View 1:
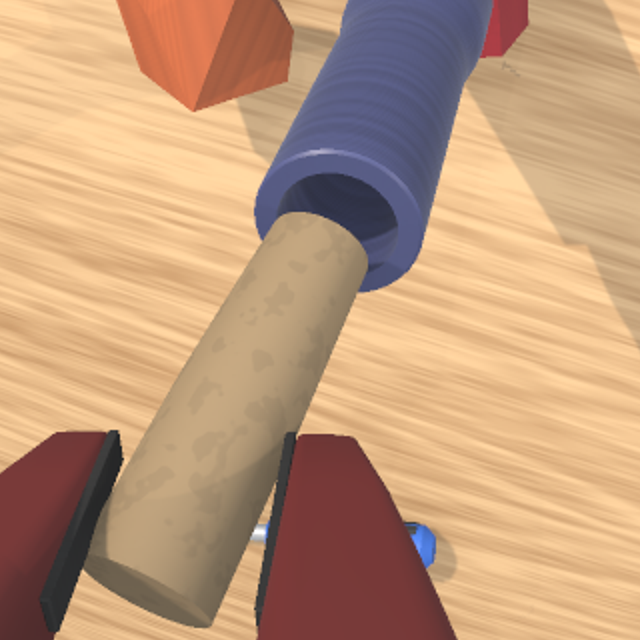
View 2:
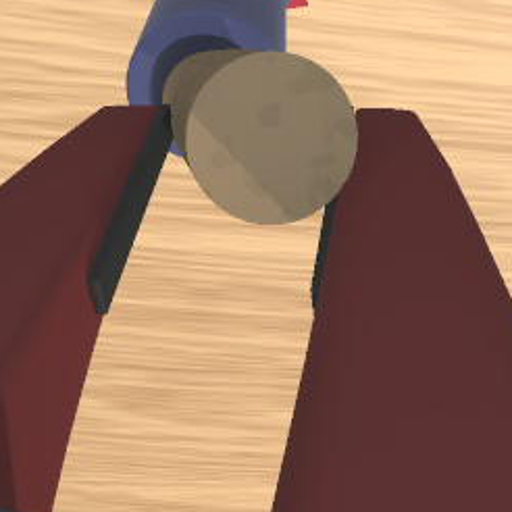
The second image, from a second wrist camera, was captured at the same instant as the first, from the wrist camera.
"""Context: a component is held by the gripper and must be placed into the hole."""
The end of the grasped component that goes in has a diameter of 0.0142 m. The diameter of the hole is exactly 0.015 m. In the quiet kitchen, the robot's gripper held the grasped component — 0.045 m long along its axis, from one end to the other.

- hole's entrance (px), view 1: (337, 226)
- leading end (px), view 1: (319, 248)
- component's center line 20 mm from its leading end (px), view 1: (247, 386)
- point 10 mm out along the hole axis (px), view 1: (318, 275)
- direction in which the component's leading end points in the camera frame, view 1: [0.35, -0.78, 0.52]
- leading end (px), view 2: (210, 99)
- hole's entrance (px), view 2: (204, 89)
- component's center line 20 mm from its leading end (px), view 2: (232, 113)
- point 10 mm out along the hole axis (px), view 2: (198, 118)
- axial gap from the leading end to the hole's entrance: 0.44 cm
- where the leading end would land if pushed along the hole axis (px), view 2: (213, 87)
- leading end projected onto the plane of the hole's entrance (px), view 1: (328, 226)
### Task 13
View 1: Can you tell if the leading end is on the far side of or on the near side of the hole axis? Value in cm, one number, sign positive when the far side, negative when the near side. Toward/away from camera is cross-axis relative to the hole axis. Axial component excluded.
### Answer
0.06
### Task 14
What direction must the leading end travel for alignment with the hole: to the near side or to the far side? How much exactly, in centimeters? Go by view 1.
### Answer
0.06 cm to the near side
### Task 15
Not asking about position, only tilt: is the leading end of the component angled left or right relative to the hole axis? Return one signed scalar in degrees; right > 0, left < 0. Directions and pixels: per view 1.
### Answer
6
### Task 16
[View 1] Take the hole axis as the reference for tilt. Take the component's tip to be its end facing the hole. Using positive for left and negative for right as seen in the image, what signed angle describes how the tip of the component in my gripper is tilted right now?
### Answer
-6°
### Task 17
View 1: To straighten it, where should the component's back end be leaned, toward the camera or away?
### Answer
It should be leaned toward the camera.
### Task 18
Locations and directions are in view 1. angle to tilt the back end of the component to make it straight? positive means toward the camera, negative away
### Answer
+19°
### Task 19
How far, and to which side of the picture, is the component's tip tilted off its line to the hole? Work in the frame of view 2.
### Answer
7° to the left
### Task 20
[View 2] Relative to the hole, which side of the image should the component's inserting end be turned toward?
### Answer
Right
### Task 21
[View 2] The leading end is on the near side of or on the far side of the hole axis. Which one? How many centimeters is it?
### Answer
0.05 cm to the near side
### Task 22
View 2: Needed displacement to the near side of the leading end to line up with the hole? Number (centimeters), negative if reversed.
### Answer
-0.05
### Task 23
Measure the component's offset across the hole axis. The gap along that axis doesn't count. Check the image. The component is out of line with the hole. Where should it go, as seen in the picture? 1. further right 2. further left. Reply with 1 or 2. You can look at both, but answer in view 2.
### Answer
2
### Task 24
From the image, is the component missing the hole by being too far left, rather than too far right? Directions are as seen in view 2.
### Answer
No
